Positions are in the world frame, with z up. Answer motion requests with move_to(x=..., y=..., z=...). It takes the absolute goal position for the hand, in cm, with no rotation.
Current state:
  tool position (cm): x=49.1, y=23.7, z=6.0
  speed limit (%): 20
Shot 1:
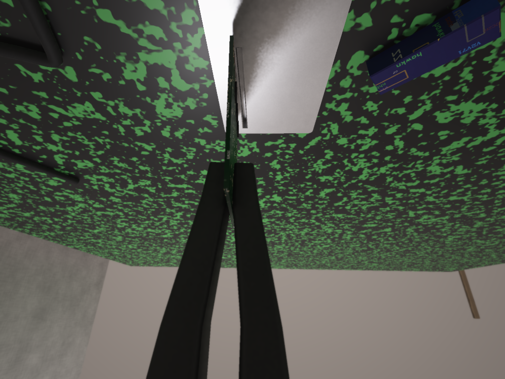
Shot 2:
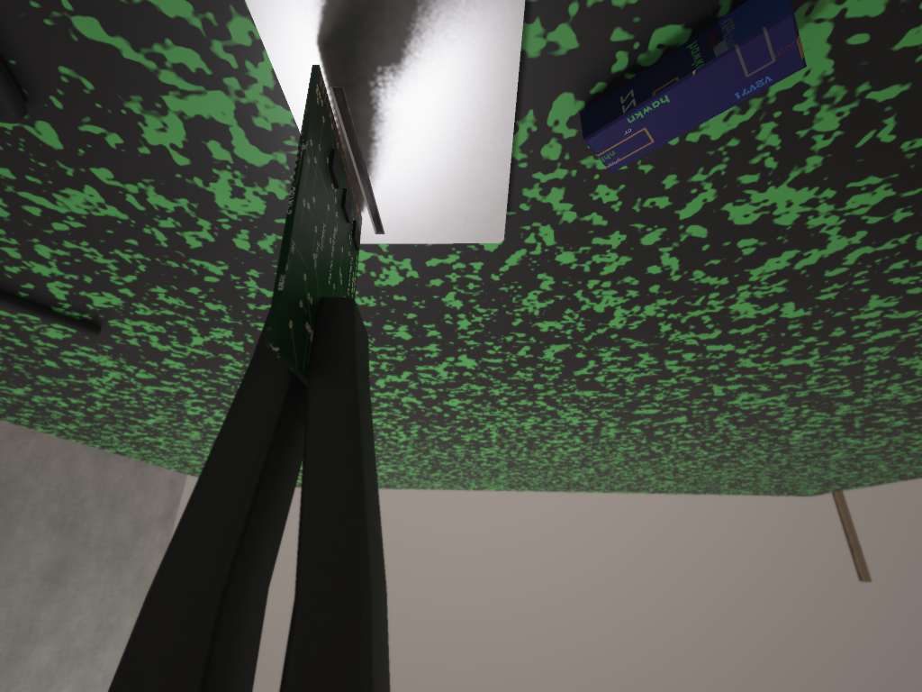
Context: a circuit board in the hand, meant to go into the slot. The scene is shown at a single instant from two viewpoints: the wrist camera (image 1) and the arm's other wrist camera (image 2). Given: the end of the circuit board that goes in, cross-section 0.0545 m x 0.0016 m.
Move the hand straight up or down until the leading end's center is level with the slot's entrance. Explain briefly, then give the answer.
Now at x=49.1, y=23.7, z=6.0
Move by x=0.0, y=0.0, z=-0.2
x: 49.1 + 0.0 = 49.1
y: 23.7 + 0.0 = 23.7
z: 6.0 - 0.2 = 5.8
Answer: move_to(x=49.1, y=23.7, z=5.8)
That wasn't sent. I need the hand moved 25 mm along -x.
move_to(x=46.6, y=23.7, z=6.0)
